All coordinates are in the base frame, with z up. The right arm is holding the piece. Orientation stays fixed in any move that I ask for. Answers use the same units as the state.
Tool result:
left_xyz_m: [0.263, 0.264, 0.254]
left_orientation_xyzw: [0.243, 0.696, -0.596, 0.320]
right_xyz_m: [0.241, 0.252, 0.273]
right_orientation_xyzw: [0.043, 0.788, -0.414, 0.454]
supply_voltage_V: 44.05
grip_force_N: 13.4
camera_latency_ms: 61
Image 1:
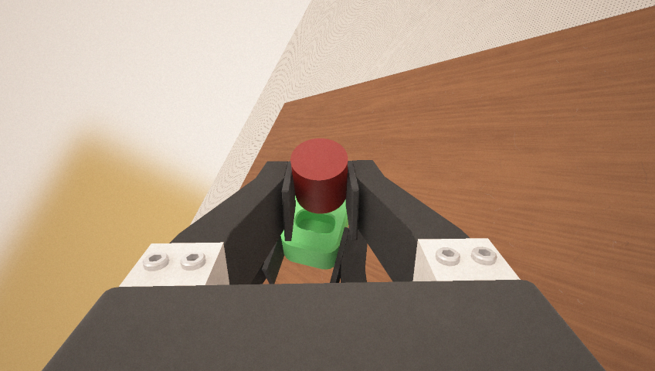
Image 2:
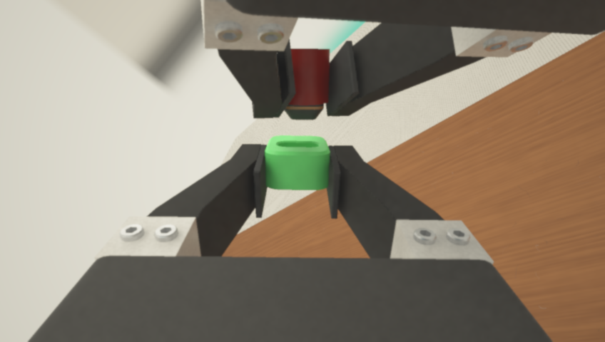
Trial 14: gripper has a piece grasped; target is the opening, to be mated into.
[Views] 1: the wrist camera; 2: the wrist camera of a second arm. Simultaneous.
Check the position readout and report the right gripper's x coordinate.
0.241
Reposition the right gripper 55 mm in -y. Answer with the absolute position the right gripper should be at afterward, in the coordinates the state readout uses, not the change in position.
[0.241, 0.197, 0.273]
